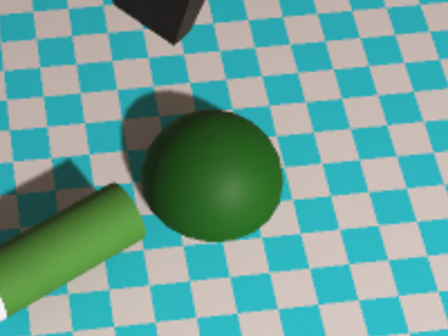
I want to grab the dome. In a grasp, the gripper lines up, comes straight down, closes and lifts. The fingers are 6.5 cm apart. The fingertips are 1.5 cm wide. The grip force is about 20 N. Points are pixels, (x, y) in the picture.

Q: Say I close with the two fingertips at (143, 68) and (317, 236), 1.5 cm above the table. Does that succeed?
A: No
